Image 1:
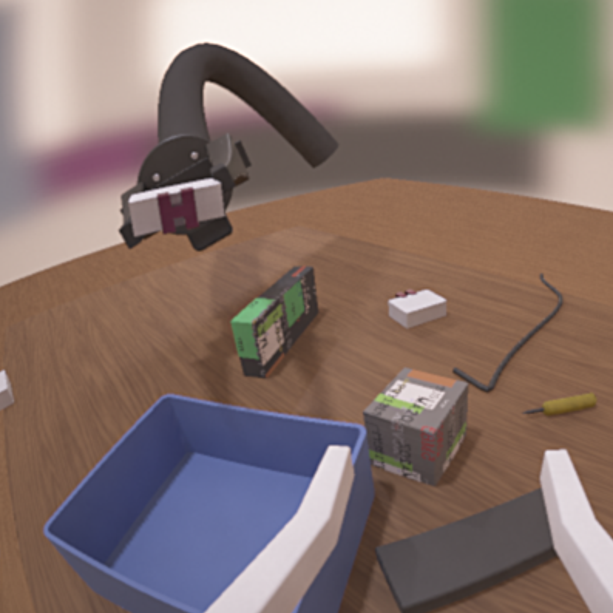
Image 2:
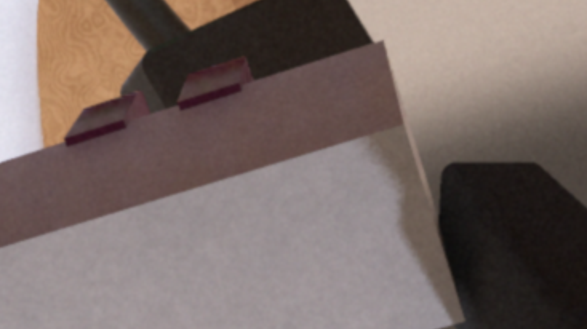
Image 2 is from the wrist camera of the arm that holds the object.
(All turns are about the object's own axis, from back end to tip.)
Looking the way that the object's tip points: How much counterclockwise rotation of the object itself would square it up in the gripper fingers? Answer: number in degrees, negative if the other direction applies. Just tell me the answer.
-19
